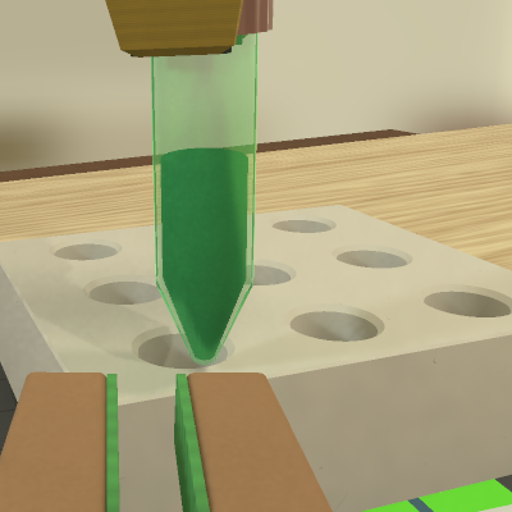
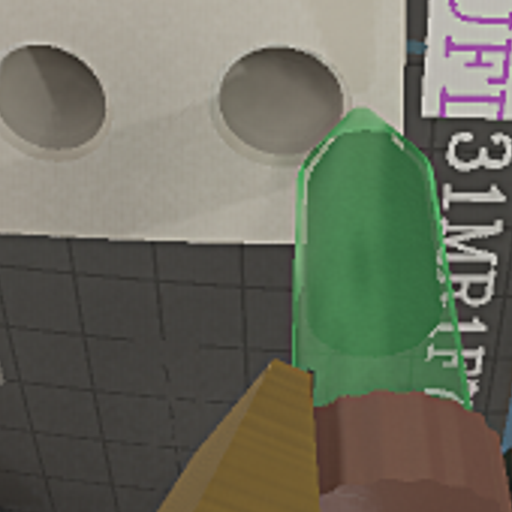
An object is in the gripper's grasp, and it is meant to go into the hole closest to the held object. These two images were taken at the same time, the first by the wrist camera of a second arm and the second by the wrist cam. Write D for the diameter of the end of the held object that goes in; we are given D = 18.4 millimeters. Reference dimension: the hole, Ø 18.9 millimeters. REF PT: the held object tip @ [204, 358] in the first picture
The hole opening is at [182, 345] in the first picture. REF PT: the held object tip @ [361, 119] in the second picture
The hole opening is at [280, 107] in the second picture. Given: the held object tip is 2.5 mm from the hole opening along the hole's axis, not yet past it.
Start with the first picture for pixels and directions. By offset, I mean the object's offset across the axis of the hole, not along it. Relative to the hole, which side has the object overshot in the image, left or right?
Right
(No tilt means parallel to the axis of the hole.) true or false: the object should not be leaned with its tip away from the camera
true
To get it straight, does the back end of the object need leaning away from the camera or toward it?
Away from the camera
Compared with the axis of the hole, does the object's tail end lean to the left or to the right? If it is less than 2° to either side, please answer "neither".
neither
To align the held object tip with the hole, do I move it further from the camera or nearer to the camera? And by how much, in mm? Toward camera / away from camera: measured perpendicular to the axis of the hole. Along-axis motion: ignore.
further, 11 mm
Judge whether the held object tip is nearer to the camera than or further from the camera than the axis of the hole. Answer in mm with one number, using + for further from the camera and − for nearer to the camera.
-11
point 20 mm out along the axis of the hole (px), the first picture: [182, 255]
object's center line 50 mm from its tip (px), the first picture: [204, 104]
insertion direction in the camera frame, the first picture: [0.02, 0.97, 0.24]
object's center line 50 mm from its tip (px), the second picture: [378, 372]
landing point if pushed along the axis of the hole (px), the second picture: [361, 111]
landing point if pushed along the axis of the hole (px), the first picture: [204, 370]
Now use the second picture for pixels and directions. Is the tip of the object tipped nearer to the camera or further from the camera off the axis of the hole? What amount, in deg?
nearer, 1°
